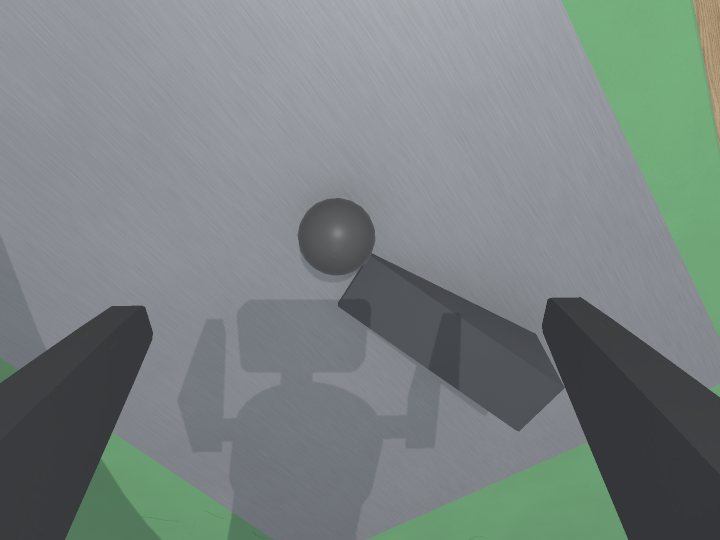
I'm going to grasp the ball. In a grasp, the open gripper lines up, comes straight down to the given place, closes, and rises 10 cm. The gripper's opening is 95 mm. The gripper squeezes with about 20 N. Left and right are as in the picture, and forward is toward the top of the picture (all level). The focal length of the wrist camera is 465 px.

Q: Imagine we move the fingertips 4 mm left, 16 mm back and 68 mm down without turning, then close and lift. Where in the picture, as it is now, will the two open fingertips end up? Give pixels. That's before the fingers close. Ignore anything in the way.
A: (216, 249) and (463, 244)

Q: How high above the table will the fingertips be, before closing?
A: 26 mm

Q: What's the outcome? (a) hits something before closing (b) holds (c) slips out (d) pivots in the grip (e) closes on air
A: c
